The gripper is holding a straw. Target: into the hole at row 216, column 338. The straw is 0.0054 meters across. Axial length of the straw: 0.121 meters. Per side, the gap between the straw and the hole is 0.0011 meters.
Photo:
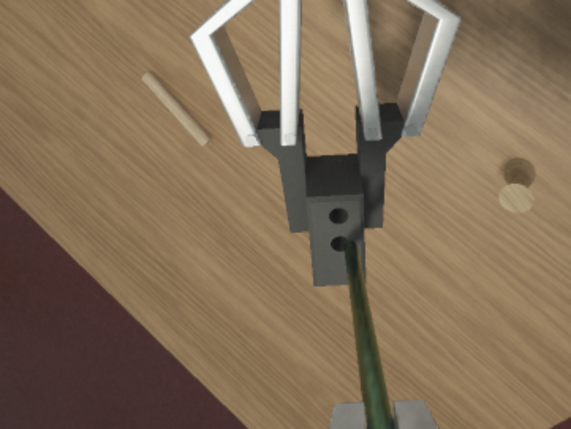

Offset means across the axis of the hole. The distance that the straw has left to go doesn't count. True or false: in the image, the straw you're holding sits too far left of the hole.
False
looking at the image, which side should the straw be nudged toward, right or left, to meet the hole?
left
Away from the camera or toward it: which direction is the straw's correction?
Toward the camera.
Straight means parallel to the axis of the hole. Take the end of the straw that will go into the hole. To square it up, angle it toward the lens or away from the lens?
Toward the lens
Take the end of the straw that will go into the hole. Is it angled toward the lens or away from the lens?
Away from the lens
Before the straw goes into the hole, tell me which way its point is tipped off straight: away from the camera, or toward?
Away
